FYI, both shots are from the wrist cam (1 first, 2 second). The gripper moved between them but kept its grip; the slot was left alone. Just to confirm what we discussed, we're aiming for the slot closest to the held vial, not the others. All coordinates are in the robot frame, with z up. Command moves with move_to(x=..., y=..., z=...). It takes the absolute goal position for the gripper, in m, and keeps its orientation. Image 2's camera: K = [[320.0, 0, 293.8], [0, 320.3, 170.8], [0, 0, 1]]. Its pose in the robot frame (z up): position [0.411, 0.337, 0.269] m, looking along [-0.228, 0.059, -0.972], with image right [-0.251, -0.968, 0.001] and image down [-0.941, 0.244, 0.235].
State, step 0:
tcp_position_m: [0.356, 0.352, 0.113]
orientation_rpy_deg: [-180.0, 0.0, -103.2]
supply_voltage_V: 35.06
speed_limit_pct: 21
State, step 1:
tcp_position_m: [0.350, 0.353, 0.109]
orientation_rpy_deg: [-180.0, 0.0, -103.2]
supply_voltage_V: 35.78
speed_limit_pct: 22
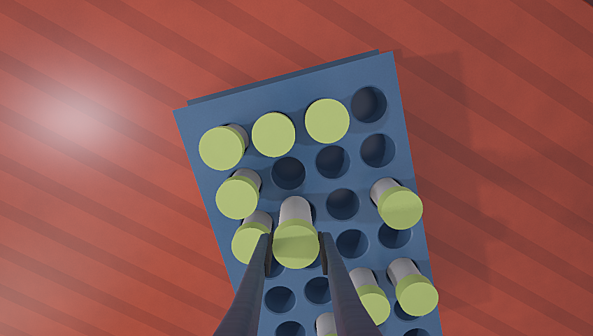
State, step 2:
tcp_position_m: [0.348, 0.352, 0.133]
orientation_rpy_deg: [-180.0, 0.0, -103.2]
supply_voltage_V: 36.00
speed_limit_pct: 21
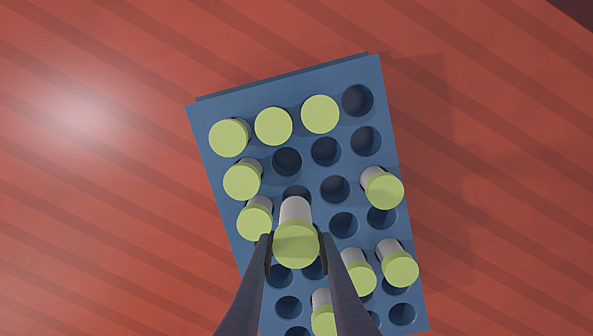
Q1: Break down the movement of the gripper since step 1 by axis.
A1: [-0.002, -0.001, 0.024]
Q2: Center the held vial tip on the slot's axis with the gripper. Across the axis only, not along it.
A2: move_to(x=0.345, y=0.352, z=0.133)
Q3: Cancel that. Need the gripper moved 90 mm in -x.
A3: move_to(x=0.258, y=0.352, z=0.133)
